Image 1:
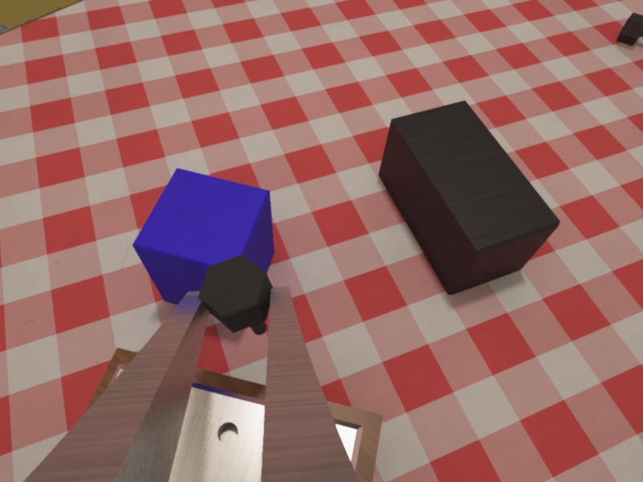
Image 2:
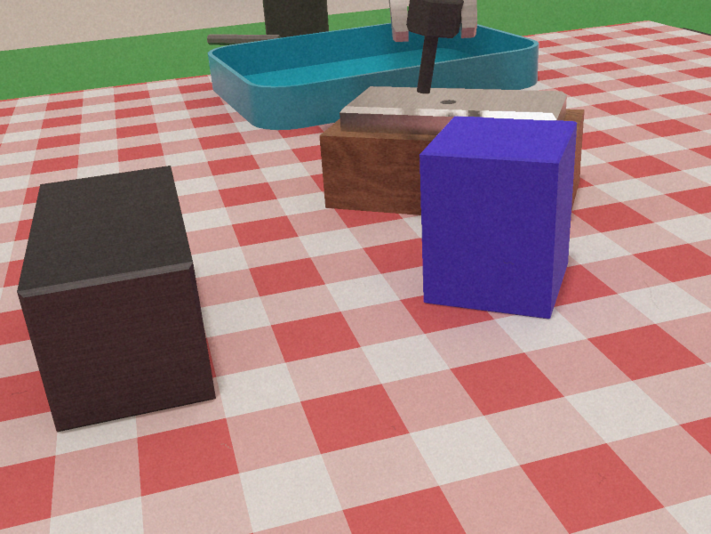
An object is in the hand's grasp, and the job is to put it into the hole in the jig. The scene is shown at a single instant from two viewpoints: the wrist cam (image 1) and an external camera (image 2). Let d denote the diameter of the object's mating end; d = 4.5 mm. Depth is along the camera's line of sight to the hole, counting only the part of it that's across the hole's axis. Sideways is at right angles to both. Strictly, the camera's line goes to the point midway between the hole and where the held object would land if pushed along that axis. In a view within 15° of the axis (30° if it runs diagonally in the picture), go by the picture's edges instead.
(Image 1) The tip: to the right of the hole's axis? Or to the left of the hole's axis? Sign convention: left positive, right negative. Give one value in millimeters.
-18.7
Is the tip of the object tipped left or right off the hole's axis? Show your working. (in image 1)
Tip at [259, 328]
30 mm back along its center line: [231, 284]
If it were straight, that would be at [252, 284]
The difference has a component of 19.2 px left
At about 4.05 px/mm, that's 19.2 / 4.05 = 4.7 mm
Its top leans asin(4.7 / 30) = 9° that way, so its tip points right
Answer: Right
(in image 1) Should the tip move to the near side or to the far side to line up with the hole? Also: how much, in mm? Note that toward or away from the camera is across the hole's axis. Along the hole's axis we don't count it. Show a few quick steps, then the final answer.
Image 1: tip at [259, 328], hole at [227, 432]
Image 2: tip at [423, 92], hole at [448, 102]
Let g be the gap along the axis, d the offset away from image 1's camera, and s the offset to the right in image 1
s ≈ 18.7 mm
In image 1 it looks 18.3 mm out along the axis: 0.21 g + 0.93 d - 0.28 s = 18.3
In image 2 it looks 3.5 mm out along the axis: 0.97 g - 0.24 d - 0.1 s = 3.5
Solving: g = 11.2 mm, d = 22.8 mm
Answer: Near side, 22.8 mm
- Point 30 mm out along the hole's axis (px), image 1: [212, 410]
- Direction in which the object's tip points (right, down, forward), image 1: [0.12, 0.52, 0.85]
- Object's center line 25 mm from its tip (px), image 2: [434, 14]
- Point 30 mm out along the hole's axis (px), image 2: [447, 17]
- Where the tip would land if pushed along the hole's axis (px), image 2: [424, 125]
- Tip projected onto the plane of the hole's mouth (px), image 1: [262, 340]
